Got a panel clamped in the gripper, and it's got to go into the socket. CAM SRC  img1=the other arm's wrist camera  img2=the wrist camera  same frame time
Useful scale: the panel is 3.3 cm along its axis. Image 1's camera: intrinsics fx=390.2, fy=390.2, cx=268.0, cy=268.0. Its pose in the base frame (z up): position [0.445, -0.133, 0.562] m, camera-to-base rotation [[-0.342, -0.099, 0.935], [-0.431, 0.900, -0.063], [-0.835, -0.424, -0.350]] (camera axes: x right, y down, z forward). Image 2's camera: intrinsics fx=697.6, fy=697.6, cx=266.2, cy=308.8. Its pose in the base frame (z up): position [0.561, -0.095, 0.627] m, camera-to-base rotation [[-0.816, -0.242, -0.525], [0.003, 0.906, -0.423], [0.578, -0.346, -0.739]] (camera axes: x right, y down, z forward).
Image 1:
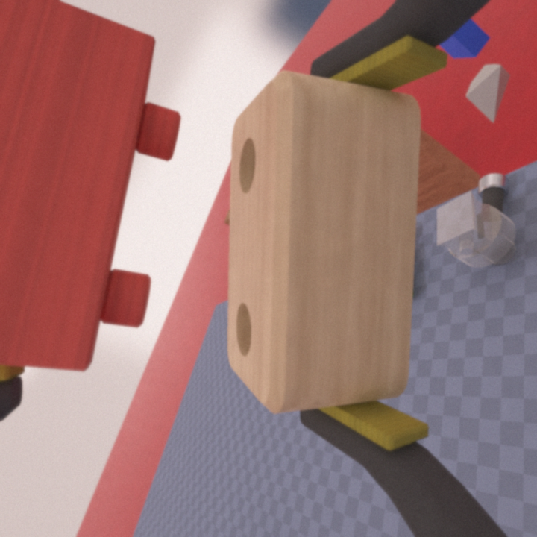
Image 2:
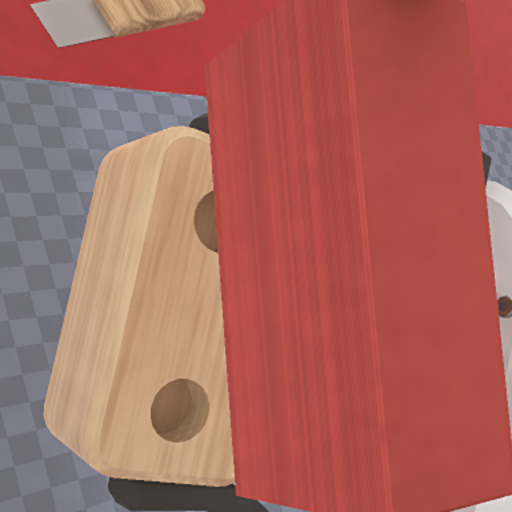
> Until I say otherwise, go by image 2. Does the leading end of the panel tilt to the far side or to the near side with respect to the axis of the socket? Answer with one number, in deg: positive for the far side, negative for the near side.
-1
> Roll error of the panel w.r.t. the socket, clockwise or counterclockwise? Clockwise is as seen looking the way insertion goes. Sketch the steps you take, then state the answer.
Across its leading end, its midline runs from (241, 145) to (262, 426)
Matched to the socket, that would run from (267, 152) to (234, 426)
So it's rolled about 13° counterclockwise
So: counterclockwise
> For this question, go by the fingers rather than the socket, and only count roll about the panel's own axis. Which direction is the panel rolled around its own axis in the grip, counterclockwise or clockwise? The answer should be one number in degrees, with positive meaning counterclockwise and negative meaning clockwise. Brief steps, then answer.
Across its leading end, its midline runs from (241, 145) to (262, 426)
Square in the fingers, that would run from (240, 145) to (263, 426)
So it's rolled about 0°
So: 0
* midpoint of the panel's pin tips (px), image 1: (162, 215)
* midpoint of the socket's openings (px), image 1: (245, 248)
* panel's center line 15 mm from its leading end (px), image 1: (65, 193)
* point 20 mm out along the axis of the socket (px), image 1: (128, 246)
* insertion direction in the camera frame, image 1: [0.94, 0.00, 0.34]
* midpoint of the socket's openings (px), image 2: (201, 315)
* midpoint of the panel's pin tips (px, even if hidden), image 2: (251, 283)
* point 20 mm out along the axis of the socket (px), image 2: (271, 327)
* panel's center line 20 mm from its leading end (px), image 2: (348, 258)
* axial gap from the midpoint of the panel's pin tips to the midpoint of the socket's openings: 14.5 mm
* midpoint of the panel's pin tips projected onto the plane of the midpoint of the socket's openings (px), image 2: (203, 279)
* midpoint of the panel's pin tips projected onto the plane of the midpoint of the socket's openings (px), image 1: (244, 219)
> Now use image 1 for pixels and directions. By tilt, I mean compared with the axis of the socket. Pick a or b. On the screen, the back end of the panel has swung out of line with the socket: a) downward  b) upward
b
